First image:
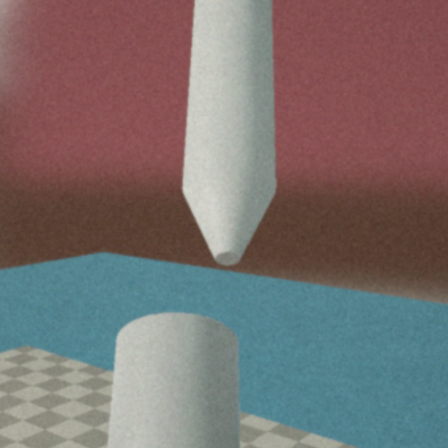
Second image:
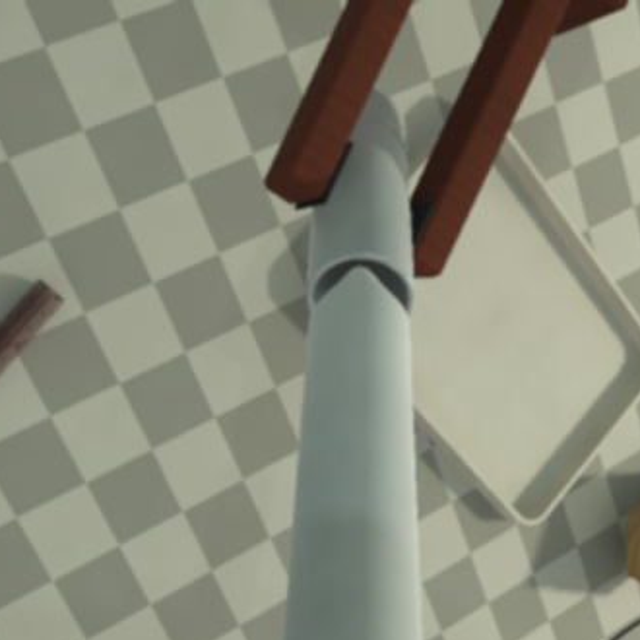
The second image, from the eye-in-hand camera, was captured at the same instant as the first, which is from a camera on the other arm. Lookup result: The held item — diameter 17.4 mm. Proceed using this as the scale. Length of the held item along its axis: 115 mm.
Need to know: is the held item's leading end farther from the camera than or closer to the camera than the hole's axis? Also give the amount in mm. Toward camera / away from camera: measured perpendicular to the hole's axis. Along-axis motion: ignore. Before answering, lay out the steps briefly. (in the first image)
The first image: tip at (227, 258), hole at (177, 341)
The second image: tip at (359, 277), hole at (360, 300)
Let g be the gap along the axis, d the offset away from the first image's camera, and s the offset to the right in the first image
s ≈ 8.8 mm
In the first image it looks 14.9 mm out along the axis: 0.89 g - 0.45 d + 0.02 s = 14.9
In the second image it looks -4.2 mm out along the axis: 0.59 g + 0.62 d - 0.52 s = -4.2
Solving: g = 11.4 mm, d = -10.2 mm
So: 10.2 mm closer
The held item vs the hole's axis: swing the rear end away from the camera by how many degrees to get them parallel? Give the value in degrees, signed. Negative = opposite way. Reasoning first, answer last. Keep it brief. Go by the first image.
Tip at (227, 258)
50 mm back along its center line: (231, 62)
If it were straight, that would be at (225, 65)
The difference has a component of 3.6 px closer to the camera
At about 3.91 px/mm, that's 3.6 / 3.91 = 0.9 mm
Its rear end leans asin(0.9 / 50) = 1° that way, so its tip points farther from the camera
So: 1
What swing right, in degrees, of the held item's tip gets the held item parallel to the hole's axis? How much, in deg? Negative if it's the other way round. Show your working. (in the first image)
Tip at (227, 258)
50 mm back along its center line: (231, 62)
If it were straight, that would be at (225, 65)
The difference has a component of 6.3 px right
At about 4.68 px/mm, that's 6.3 / 4.68 = 1.3 mm
Its rear end leans asin(1.3 / 50) = 1° that way, so its tip points left
So: 1
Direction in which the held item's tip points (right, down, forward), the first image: [-0.06, 0.88, -0.46]
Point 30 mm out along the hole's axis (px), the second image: (360, 401)
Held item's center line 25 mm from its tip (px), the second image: (358, 362)
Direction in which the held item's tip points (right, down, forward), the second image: [0.02, -0.75, 0.67]
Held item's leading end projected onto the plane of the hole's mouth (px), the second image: (359, 242)
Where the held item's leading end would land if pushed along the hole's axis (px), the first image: (228, 314)
